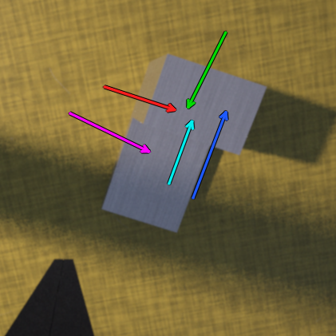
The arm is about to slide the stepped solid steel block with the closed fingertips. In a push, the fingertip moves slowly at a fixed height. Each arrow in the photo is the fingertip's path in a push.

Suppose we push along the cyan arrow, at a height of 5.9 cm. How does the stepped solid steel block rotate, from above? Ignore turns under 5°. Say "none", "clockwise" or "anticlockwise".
none
